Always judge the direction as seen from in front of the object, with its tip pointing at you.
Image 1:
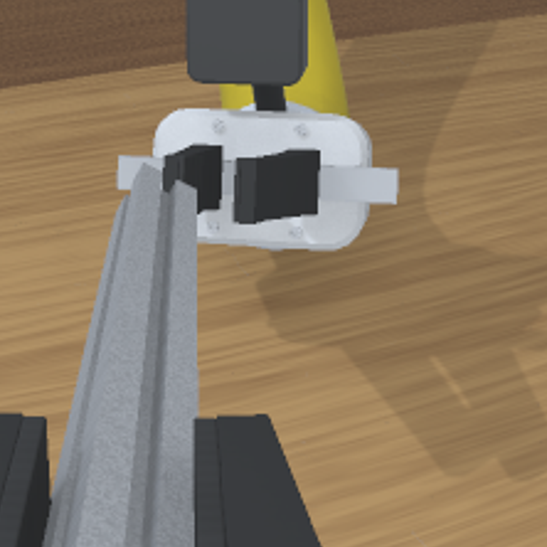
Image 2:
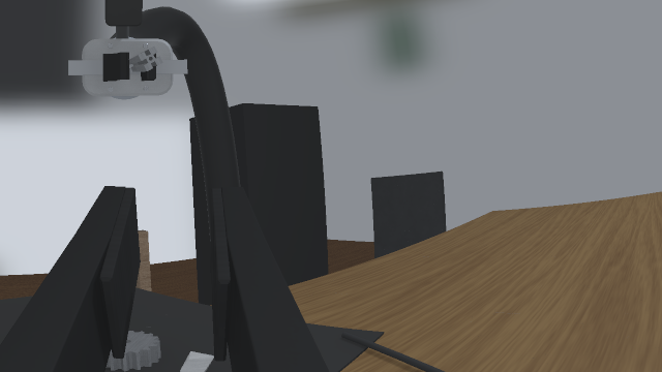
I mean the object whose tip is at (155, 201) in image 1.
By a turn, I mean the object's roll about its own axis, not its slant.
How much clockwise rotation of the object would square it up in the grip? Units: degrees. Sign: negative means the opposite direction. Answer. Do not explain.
28
